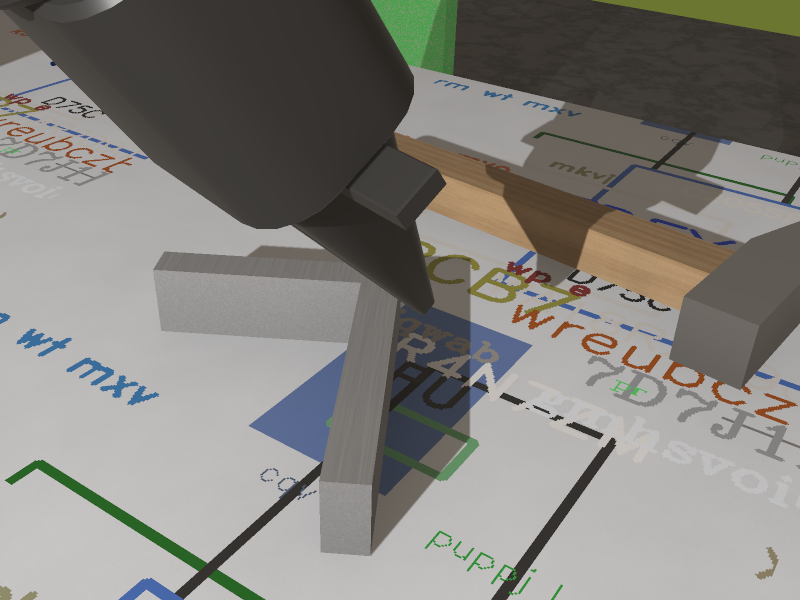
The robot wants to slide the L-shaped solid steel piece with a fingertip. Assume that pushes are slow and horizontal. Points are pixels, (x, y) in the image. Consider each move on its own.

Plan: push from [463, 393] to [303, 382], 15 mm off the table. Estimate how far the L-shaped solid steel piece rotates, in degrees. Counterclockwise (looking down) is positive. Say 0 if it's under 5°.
-31

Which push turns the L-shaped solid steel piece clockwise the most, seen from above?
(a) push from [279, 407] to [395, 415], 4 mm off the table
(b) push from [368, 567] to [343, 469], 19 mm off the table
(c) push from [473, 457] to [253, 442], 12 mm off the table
(c)

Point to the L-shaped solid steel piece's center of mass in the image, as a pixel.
[321, 349]

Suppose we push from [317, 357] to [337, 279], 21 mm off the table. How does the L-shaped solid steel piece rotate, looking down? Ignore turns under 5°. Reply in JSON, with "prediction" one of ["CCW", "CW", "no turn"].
{"prediction": "no turn"}

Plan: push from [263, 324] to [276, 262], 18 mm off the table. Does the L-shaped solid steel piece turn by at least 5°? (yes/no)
yes

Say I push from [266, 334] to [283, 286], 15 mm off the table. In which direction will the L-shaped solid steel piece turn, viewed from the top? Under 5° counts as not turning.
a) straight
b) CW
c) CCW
b
